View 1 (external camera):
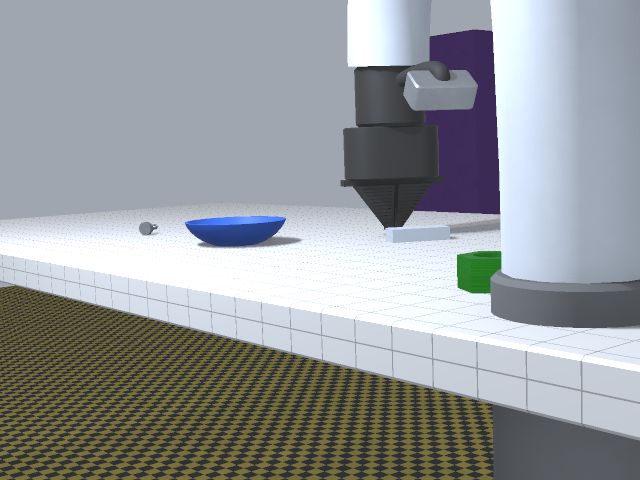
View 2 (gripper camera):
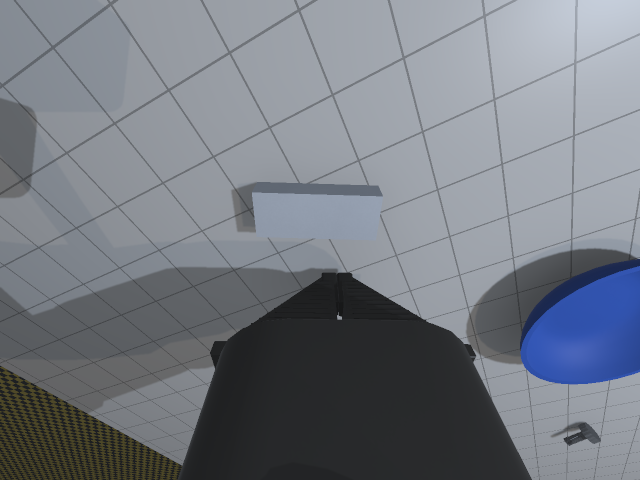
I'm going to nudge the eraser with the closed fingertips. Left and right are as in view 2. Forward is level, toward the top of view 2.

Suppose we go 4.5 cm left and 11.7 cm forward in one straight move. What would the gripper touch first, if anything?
The eraser
